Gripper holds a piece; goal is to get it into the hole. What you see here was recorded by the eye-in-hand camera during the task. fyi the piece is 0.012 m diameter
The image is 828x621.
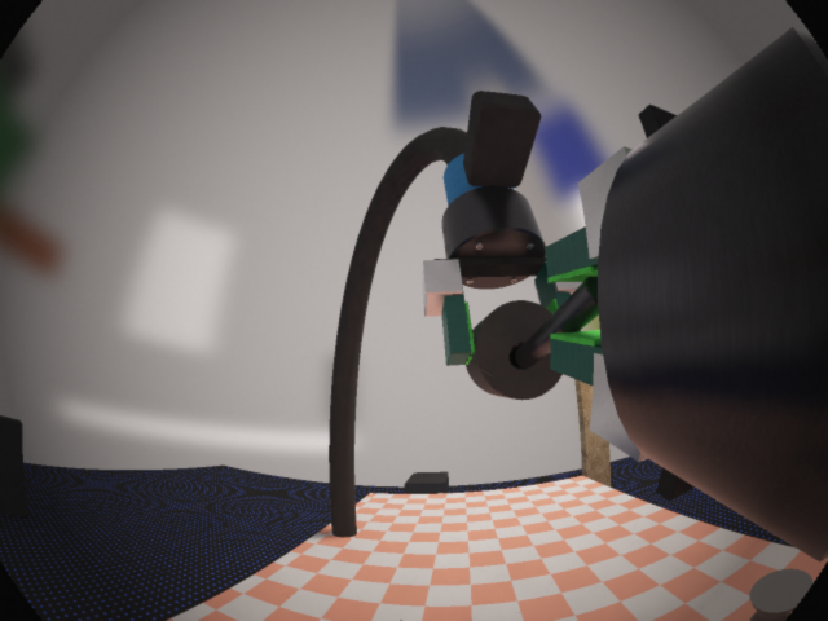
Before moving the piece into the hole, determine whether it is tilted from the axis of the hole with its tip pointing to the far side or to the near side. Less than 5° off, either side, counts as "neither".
neither
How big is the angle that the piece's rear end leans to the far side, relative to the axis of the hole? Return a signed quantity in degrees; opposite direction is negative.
+2.3
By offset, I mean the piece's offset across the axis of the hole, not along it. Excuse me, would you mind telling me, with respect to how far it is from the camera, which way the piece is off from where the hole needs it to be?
Too far from the camera
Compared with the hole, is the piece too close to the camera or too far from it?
Too far
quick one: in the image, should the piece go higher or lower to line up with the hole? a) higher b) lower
a
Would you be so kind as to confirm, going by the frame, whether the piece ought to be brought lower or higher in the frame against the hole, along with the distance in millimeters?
Higher, 1.1 mm
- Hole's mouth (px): (521, 356)
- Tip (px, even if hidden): (525, 357)
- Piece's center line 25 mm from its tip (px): (543, 341)
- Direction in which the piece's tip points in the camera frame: [-0.01, 0.42, 0.91]
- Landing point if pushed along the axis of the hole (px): (524, 357)
